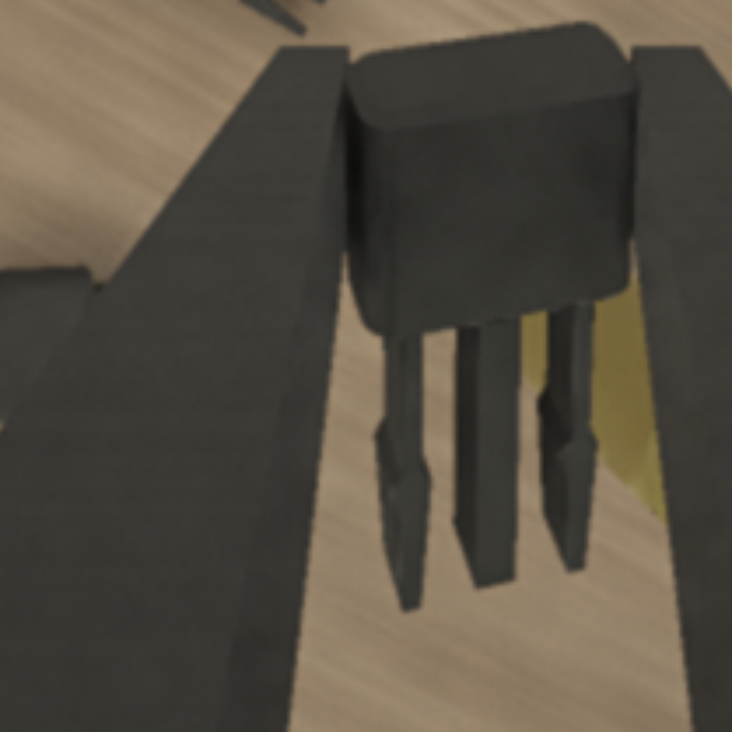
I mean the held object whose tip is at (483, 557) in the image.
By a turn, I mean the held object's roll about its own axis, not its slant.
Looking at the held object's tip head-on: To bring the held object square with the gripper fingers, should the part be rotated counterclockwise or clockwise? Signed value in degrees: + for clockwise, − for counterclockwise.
-17
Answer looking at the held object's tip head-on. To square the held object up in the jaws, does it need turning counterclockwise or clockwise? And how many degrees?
17 deg counterclockwise
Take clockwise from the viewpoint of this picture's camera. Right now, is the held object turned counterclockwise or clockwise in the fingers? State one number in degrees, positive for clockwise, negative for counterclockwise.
-17
